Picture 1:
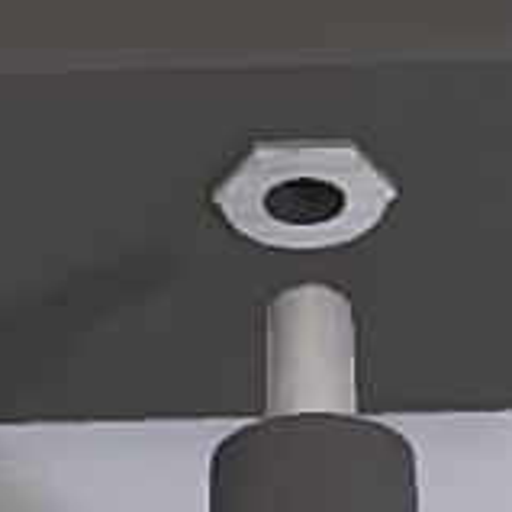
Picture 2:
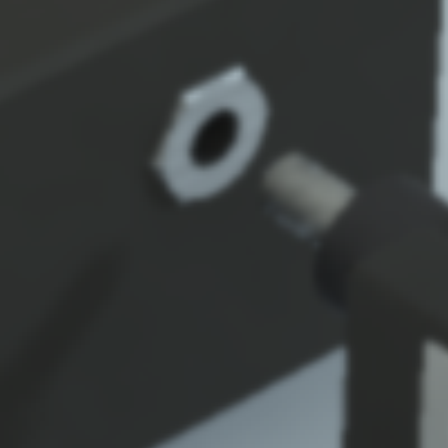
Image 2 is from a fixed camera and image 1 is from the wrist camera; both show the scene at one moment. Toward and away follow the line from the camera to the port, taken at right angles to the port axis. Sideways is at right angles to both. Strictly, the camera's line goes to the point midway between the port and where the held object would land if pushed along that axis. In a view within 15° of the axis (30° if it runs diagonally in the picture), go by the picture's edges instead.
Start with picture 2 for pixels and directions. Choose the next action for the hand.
It's lined up and straight, so slide it straight in.
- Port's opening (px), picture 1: (304, 201)
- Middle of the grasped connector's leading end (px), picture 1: (308, 300)
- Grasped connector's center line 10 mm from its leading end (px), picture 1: (312, 447)
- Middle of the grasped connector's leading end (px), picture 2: (277, 179)
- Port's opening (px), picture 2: (214, 138)
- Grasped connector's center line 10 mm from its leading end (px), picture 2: (362, 236)
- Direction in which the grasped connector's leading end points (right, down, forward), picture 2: [-0.57, -0.41, 0.72]
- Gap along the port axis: 7.5 mm
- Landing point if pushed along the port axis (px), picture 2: (215, 137)
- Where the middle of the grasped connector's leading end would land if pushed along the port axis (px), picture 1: (305, 201)
